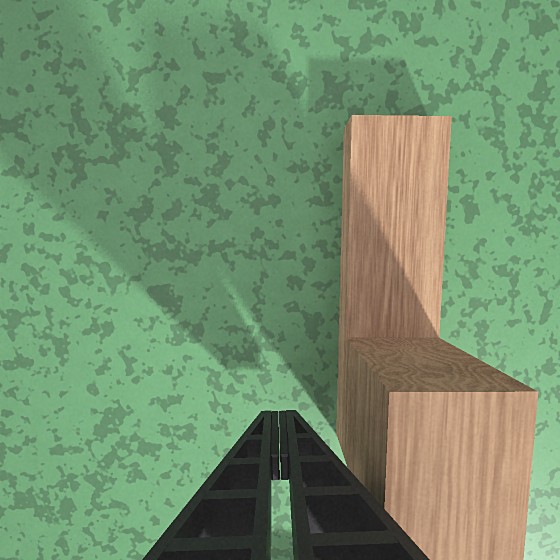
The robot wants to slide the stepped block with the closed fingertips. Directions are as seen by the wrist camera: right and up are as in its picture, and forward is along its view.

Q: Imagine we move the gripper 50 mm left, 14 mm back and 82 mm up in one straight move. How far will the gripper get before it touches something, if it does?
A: All the way

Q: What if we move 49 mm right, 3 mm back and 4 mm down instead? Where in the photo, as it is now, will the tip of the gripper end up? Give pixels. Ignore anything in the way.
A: (423, 436)
